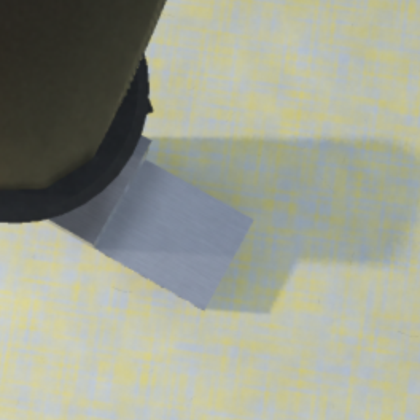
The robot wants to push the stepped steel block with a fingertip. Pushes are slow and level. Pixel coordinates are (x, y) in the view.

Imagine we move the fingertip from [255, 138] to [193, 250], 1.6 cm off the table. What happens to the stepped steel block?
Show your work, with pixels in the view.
In the view, it goes mostly down.
The center of mass is at [121, 202].
The push's line passes right of the center of mass.
Pushing down, right of the center of mass, turns it clockwise.
Answer: It slides, and turns clockwise by about 30° (seen from above).
